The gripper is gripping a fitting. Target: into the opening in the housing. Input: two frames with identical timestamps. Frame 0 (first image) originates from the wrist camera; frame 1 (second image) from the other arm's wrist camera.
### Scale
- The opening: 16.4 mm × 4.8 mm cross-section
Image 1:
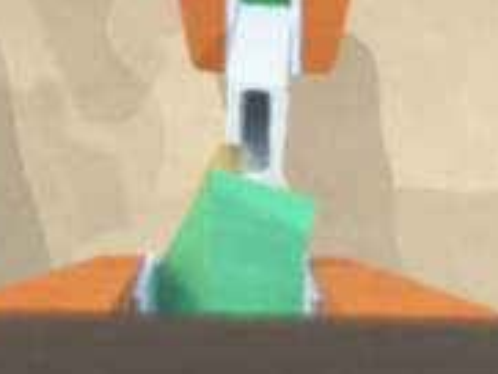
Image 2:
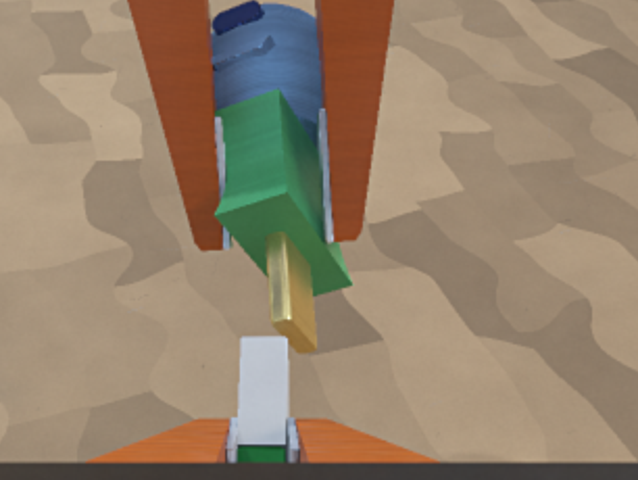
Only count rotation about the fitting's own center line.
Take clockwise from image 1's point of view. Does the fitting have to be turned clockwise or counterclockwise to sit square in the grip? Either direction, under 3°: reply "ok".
Counterclockwise
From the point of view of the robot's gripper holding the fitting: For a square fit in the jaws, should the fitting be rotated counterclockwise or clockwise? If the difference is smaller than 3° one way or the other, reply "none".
Counterclockwise
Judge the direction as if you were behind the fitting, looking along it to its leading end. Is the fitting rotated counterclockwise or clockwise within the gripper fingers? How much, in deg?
Clockwise, 22°
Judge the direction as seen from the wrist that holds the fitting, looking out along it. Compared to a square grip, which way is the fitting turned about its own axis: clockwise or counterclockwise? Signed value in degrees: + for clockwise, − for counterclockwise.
+22
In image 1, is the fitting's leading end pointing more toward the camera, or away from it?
Away
